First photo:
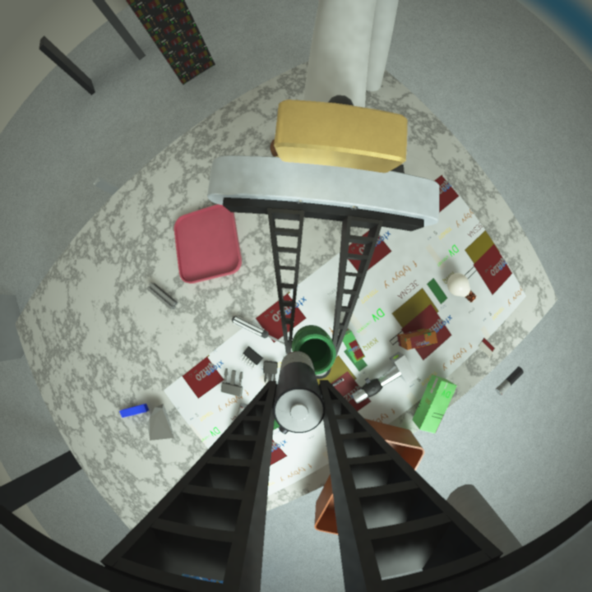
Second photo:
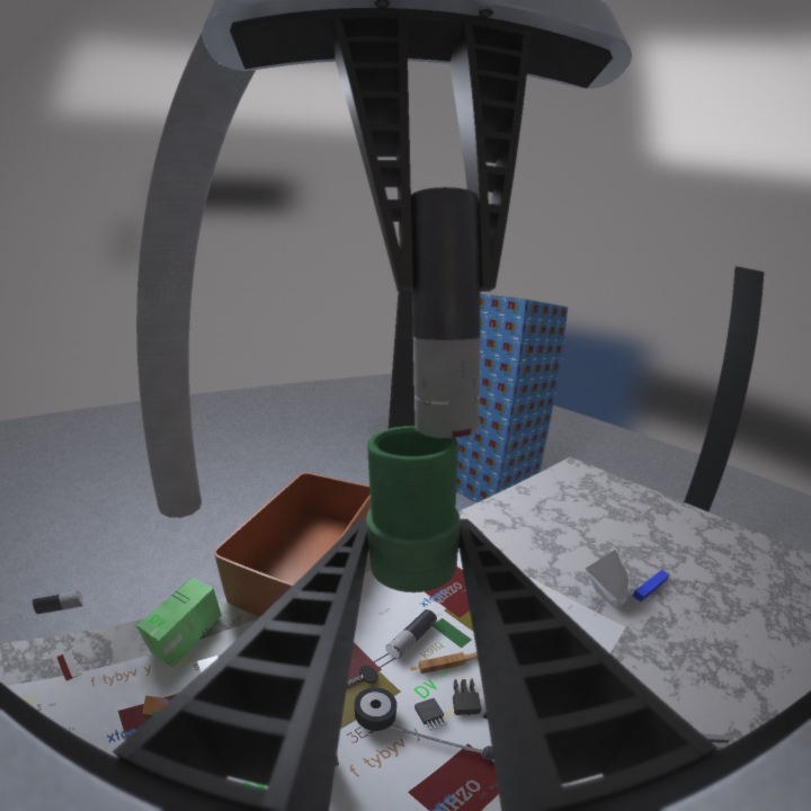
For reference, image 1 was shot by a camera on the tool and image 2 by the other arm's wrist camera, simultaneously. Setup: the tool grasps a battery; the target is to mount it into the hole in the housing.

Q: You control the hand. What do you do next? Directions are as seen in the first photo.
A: Shift the battery 11 mm to the right and 7 mm toward the top of the picture. Then slide it straight in.

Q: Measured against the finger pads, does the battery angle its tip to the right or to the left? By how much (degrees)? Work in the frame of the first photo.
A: 1° left
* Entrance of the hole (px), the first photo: [314, 354]
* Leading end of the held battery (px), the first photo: [296, 366]
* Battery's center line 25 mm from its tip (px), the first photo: [297, 379]
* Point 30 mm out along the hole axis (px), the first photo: [319, 366]
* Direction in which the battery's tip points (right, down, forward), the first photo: [-0.02, 0.01, 1.00]
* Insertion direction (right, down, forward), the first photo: [-0.01, 0.03, 1.00]
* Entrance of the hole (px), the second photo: [412, 440]
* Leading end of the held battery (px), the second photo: [447, 427]
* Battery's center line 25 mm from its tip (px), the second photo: [446, 340]
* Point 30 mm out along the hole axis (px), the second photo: [411, 327]
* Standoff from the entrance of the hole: 1 mm
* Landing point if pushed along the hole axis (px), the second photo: [447, 430]
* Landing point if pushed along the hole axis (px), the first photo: [296, 366]
